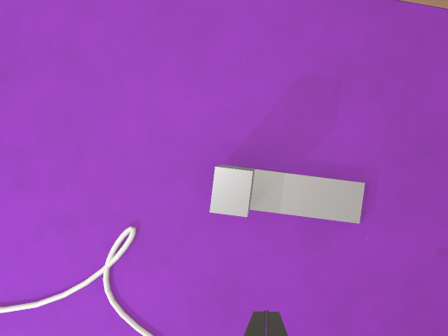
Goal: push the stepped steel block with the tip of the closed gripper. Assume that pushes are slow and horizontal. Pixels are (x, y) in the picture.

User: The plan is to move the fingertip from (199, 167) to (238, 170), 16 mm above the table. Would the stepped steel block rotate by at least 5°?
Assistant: Yes.
